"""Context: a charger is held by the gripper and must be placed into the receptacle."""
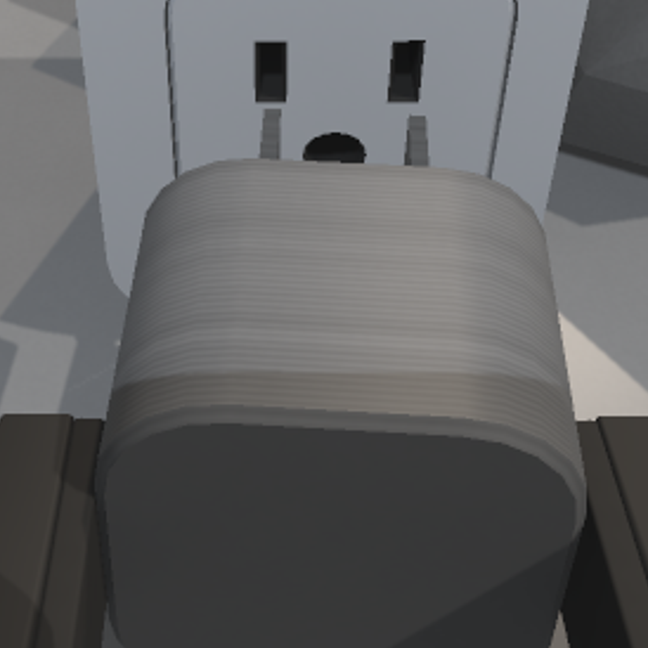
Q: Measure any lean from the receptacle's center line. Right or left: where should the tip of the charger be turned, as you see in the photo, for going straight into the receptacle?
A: left
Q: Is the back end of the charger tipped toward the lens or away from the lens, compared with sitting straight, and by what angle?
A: Toward the lens, 4°
